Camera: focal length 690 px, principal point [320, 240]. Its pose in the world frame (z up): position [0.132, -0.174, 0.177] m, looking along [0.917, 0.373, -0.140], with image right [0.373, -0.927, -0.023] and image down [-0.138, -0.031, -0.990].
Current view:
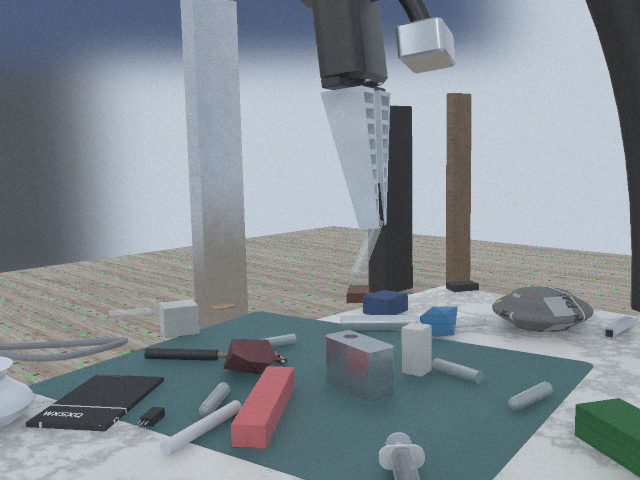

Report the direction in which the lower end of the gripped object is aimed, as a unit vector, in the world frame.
[-0.12, 0.35, -0.93]
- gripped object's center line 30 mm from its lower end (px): [369, 239]
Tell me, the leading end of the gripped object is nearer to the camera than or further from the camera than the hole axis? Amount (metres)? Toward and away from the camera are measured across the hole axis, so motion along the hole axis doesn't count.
Unclear from this view: somewhere between 0.0090 m nearer and 0.0020 m further. I'd look again from closer, or from another side.
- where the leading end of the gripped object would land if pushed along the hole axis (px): [356, 336]
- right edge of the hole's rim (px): [358, 336]
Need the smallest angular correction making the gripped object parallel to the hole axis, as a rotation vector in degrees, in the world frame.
[-20, -7, 0]
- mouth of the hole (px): [350, 336]
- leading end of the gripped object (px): [355, 277]
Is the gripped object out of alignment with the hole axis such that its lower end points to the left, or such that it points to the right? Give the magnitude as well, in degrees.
left, 21°
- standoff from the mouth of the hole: 0.0455 m
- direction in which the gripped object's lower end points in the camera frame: [-0.34, 0.93, 0.15]
